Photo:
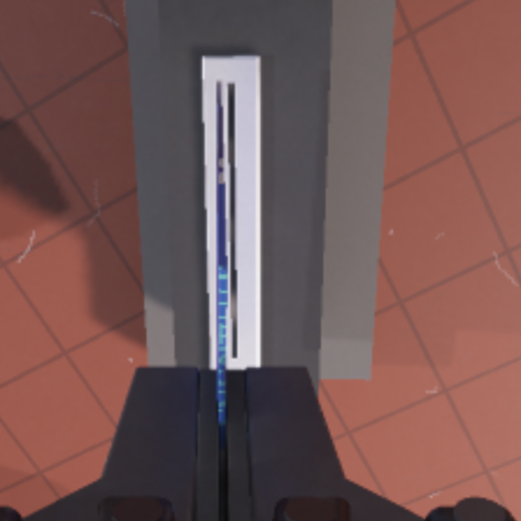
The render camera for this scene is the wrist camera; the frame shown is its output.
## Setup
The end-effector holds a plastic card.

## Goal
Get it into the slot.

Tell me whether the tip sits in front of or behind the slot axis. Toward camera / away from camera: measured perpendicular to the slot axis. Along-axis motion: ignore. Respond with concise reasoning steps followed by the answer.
Tip at [218, 232], slot at [232, 230]
Gap along the axis ≈ 7.5 mm
Pushed straight in, it lands at [222, 219]
Its miss has a component of 8.3 px toward the viewer
Scale that way ≈ 5.04 px/mm
Offset = 8.3 / 5.04 = 1.6 mm
So: In front
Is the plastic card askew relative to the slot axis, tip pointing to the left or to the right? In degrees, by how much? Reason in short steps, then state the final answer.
Tip at [218, 232]
50 mm back along its center line: [220, 352]
If it were straight, that would be at [188, 347]
The difference has a component of 31.5 px to the right
At about 6.96 px/mm, that's 31.5 / 6.96 = 4.5 mm
Its tail end leans asin(4.5 / 50) = 5° that way, so its tip points to the left
So: Left, 5°
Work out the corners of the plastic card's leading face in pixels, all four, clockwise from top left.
[216, 88], [221, 88], [220, 356], [216, 356]
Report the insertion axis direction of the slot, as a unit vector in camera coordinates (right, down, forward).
[0.09, -0.52, 0.85]
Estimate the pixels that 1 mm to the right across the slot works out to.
5.2
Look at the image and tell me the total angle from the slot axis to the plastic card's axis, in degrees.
5°
